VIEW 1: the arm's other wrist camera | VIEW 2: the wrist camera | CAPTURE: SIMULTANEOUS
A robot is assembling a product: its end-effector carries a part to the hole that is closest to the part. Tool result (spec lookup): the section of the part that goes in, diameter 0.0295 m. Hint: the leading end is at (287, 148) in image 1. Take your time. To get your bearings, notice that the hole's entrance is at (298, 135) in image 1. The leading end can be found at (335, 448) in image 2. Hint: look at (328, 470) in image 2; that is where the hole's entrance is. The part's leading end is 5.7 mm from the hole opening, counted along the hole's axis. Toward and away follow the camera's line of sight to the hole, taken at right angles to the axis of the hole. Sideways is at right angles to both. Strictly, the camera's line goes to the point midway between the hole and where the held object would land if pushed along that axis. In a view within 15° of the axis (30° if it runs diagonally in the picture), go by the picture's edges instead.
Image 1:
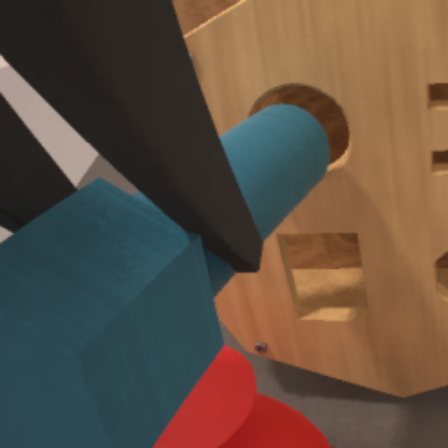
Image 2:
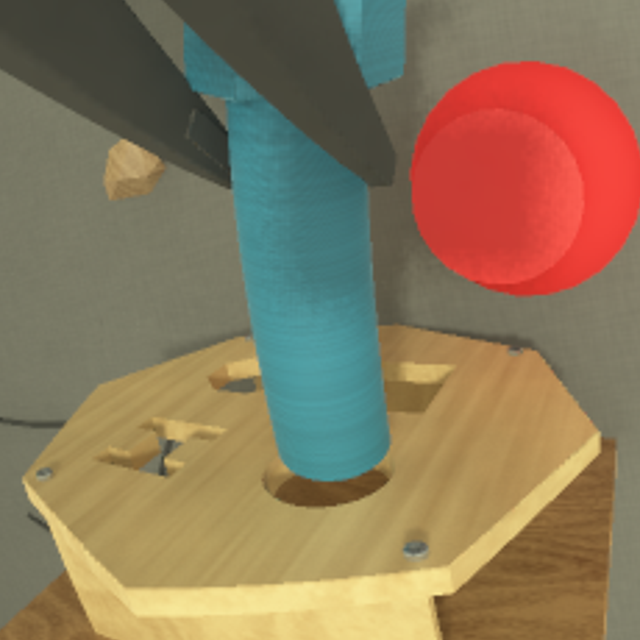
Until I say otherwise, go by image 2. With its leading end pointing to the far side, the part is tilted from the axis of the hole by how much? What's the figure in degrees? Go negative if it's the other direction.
11

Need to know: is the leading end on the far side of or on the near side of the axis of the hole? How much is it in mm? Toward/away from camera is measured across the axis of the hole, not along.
0 mm

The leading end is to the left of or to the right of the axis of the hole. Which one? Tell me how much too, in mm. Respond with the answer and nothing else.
right, 3 mm

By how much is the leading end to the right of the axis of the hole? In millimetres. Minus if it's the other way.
3
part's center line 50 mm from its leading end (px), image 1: (215, 208)
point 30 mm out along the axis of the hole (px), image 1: (271, 181)
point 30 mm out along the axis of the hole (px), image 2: (309, 361)
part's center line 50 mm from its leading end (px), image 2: (307, 267)
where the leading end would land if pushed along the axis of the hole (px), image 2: (338, 468)
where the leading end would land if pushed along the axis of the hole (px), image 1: (292, 140)
